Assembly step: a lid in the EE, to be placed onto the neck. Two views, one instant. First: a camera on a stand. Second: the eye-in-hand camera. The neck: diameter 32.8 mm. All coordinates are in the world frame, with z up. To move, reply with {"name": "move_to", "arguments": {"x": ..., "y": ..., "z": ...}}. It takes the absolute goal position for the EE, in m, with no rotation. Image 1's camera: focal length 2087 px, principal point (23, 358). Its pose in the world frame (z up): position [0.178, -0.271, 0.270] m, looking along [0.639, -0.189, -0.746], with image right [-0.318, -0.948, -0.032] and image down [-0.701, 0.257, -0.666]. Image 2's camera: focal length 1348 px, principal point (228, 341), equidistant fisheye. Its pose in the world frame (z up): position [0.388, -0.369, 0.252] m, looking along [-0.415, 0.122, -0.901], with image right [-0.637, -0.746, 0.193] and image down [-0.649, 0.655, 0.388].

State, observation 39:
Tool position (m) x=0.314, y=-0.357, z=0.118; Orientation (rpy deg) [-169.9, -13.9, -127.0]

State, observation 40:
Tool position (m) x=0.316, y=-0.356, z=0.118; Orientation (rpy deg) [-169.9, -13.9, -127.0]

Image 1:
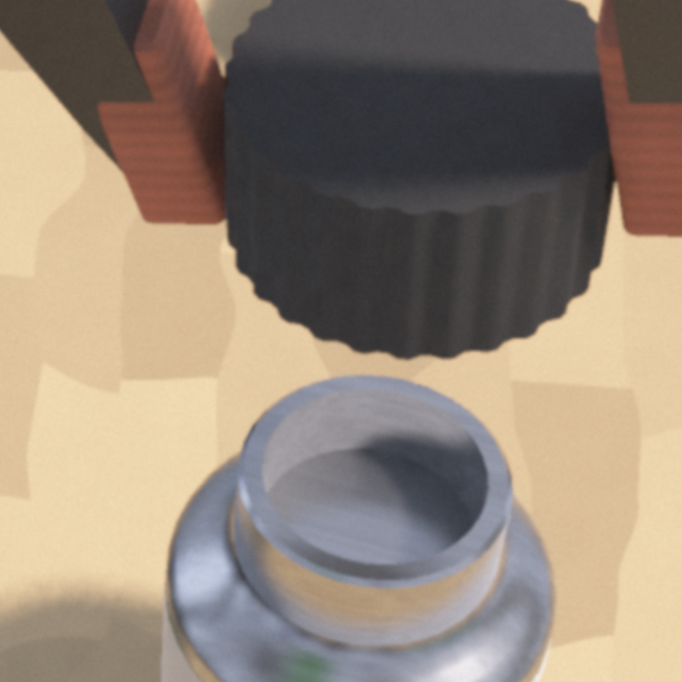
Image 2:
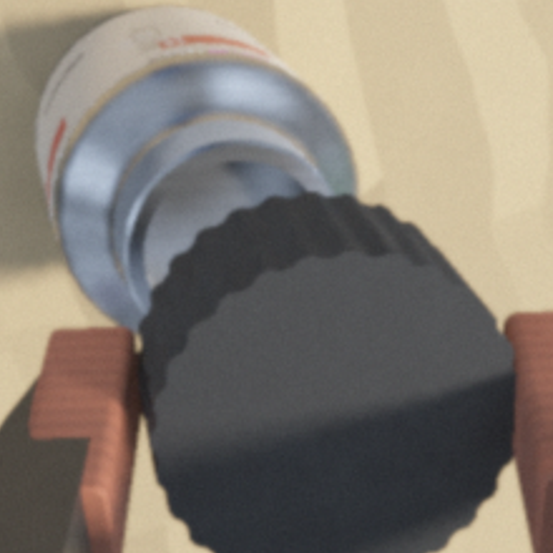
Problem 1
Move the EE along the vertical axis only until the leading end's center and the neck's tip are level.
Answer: {"name": "move_to", "arguments": {"x": 0.316, "y": -0.356, "z": 0.077}}
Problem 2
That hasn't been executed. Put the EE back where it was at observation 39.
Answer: {"name": "move_to", "arguments": {"x": 0.314, "y": -0.357, "z": 0.118}}
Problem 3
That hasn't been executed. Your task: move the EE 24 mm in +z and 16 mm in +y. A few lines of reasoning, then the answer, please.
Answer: Now at x=0.316, y=-0.356, z=0.118
Move by x=0.000, y=0.016, z=0.024
x: 0.316 + 0.000 = 0.316
y: -0.356 + 0.016 = -0.340
z: 0.118 + 0.024 = 0.142
Answer: {"name": "move_to", "arguments": {"x": 0.316, "y": -0.340, "z": 0.142}}
